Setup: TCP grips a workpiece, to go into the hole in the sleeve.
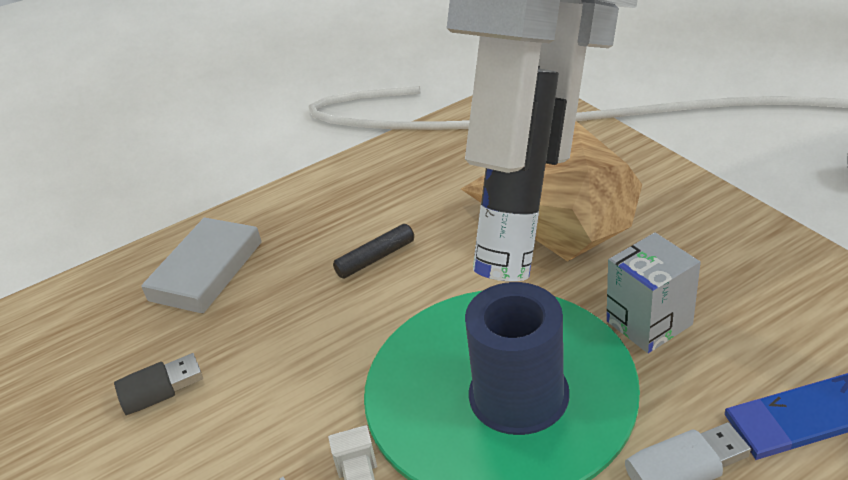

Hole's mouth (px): x=513, y=314
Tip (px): x=500, y=273
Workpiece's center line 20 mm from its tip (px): x=509, y=212
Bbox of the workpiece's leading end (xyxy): [472, 264, 529, 282]
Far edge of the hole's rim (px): x=511, y=294
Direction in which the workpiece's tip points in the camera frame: [-0.11, 0.96, 0.25]
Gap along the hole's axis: 17.5 mm
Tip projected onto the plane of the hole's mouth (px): x=503, y=312
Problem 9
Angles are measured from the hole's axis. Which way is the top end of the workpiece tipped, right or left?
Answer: It's tipped right.
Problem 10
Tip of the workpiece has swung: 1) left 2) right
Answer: 1
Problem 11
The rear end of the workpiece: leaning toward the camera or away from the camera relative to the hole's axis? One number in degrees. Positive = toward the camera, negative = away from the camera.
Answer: -25.4
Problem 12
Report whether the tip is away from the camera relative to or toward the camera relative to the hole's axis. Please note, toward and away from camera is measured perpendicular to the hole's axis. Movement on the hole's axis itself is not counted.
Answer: Away
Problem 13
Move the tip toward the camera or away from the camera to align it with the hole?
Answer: Toward
